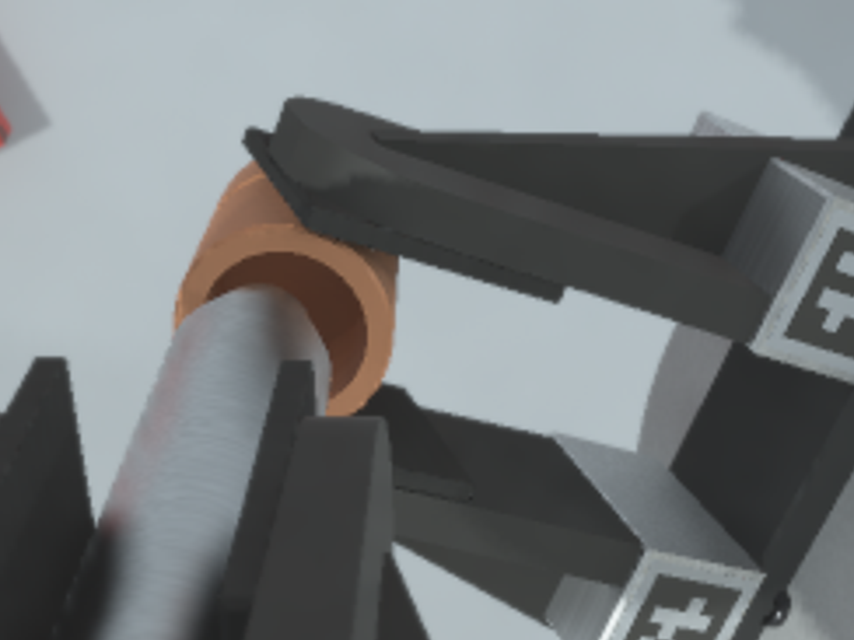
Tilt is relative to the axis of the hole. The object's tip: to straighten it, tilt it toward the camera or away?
Away, by 7°.
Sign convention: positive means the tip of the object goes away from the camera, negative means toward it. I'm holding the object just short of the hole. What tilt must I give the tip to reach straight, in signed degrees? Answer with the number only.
7
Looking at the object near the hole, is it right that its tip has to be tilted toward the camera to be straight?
No
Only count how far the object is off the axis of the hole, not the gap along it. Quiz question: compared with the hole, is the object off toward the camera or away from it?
Toward it
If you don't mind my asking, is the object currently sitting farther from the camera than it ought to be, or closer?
closer
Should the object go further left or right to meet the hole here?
right
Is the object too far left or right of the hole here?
left
